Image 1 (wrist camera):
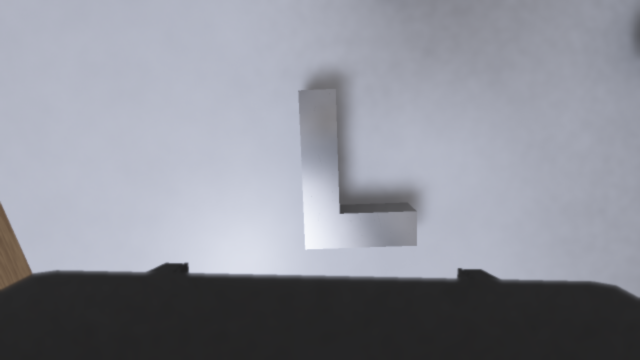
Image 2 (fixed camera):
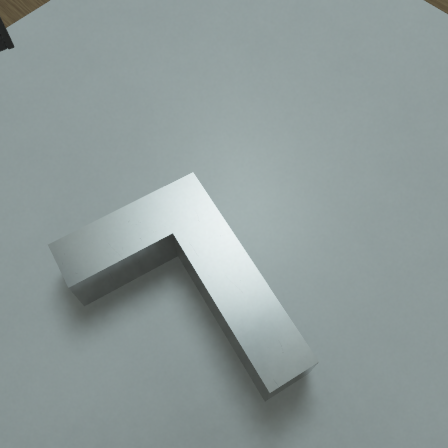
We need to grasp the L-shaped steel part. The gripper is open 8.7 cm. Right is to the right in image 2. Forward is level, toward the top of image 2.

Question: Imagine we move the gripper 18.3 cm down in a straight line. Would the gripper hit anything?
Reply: No.
